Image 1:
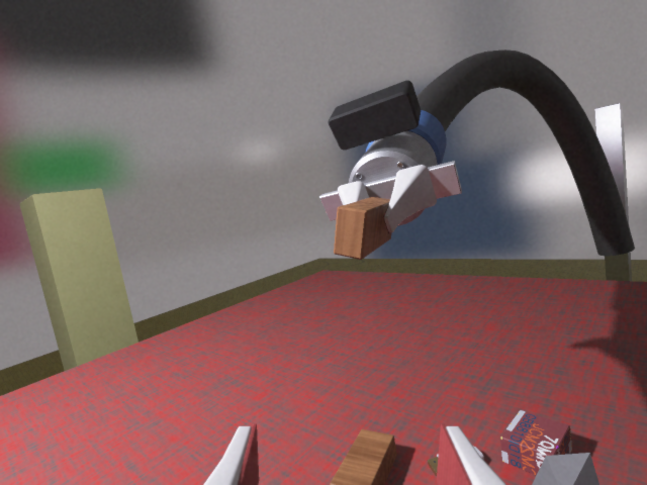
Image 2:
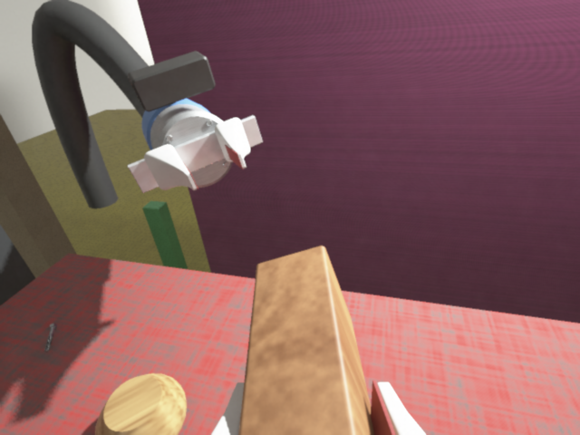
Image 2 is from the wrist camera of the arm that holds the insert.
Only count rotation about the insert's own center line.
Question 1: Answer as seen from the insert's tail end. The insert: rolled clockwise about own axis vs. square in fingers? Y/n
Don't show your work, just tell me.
No
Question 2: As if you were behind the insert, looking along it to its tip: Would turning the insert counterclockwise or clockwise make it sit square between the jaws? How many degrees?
20 deg clockwise
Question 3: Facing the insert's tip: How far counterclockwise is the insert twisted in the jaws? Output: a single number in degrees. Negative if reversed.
-20
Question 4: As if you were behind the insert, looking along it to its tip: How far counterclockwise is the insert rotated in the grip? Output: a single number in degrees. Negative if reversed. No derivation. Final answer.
20
